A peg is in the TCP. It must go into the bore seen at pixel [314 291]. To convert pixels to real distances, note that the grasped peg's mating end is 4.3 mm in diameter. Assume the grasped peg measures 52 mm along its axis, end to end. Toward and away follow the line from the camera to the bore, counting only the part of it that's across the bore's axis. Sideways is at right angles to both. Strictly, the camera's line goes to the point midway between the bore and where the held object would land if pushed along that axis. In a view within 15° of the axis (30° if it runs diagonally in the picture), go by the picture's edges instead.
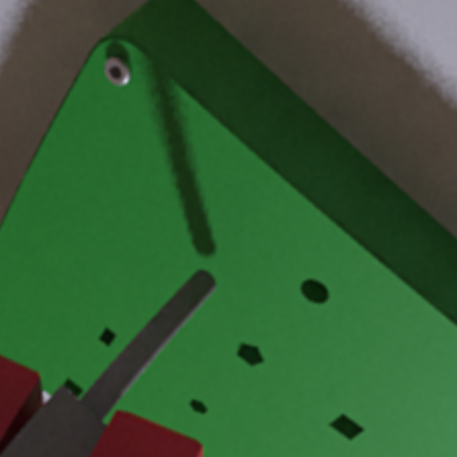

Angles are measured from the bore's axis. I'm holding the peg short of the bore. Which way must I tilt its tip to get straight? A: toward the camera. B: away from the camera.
A
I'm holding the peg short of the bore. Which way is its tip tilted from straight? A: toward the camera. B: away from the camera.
B
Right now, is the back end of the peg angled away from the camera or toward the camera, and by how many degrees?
Toward the camera, 5 degrees
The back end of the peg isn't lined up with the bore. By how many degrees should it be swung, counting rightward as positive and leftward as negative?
+7°
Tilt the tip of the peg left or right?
Left
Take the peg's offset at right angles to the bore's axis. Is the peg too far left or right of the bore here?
left
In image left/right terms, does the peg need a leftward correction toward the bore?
No
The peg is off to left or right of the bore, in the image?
Left
